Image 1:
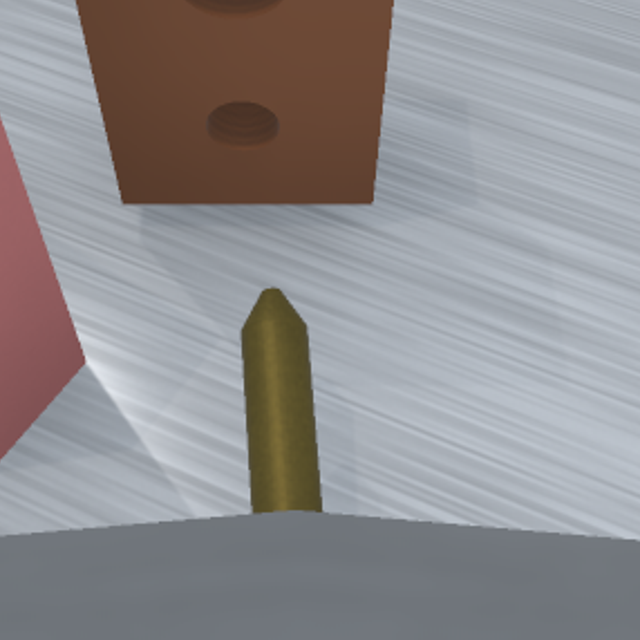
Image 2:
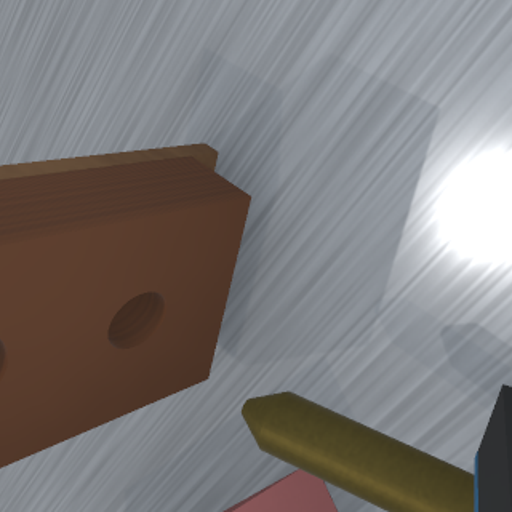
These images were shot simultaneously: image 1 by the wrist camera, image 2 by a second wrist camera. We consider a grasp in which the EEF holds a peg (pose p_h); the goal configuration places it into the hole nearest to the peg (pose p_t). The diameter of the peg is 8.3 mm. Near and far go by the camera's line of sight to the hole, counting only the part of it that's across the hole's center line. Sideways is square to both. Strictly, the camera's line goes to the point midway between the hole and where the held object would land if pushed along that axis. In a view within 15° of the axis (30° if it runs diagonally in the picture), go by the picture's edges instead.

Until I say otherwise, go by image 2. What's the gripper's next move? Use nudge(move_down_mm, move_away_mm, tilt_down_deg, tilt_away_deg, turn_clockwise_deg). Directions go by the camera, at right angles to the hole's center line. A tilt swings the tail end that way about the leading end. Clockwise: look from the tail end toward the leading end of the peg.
nudge(1.2, 5.1, 14, -7, 0)
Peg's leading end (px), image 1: (271, 290)
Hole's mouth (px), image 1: (242, 126)
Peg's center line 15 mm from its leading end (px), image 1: (279, 409)
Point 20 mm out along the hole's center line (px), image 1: (238, 241)
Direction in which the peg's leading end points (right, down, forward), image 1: [-0.08, -0.94, 0.32]
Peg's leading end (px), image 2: (246, 406)
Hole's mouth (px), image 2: (138, 320)
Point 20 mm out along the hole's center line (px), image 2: (213, 388)
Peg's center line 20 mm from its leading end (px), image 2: (371, 465)
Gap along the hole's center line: 29.4 mm
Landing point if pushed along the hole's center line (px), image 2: (128, 301)
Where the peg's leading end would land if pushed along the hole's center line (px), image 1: (274, 114)
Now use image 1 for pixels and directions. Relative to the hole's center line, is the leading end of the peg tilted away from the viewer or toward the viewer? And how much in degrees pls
15° toward
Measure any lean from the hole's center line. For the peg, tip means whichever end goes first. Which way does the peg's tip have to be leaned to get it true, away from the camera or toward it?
Away
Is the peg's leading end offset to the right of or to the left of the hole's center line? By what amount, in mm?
4.4 mm right
